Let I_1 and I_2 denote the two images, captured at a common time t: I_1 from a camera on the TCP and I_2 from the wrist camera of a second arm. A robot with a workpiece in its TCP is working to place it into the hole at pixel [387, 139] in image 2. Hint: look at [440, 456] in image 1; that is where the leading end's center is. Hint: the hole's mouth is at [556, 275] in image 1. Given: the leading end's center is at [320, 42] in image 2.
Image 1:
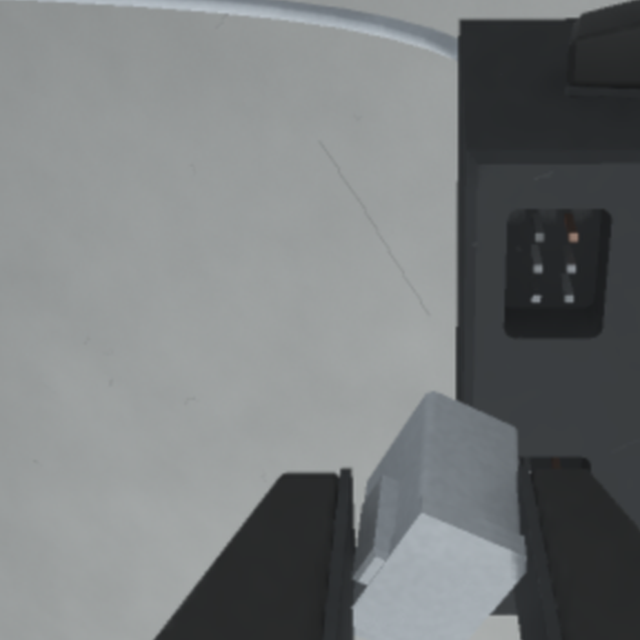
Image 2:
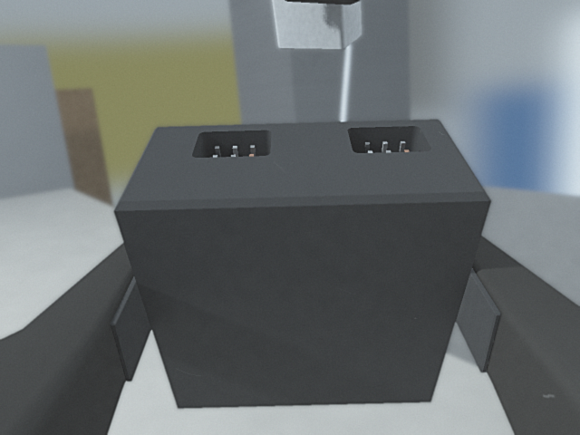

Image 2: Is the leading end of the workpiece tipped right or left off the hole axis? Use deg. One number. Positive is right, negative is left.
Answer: 6
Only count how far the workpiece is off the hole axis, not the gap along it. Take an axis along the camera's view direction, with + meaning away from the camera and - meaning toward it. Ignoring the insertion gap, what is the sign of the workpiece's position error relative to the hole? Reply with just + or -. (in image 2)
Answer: +
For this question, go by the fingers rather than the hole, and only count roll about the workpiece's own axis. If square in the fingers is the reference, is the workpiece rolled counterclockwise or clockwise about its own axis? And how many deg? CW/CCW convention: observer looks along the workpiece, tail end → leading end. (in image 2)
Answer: 28° clockwise
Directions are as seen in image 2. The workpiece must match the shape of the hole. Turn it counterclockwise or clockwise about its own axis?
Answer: counterclockwise
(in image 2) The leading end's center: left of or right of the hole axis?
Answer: left
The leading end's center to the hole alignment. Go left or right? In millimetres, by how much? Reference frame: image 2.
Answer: 12.1 mm right
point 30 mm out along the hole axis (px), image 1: [597, 468]
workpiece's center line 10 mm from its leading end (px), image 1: [435, 540]
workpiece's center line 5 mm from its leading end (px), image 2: [317, 10]
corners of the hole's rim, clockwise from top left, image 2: [346, 127], [419, 125], [433, 151], [353, 153]
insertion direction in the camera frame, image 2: [0.02, 0.80, 0.60]
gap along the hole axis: 12.8 mm
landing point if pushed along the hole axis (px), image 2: [319, 114]
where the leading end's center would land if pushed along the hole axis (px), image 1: [440, 380]
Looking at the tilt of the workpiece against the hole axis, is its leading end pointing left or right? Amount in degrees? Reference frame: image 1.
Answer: 3° right
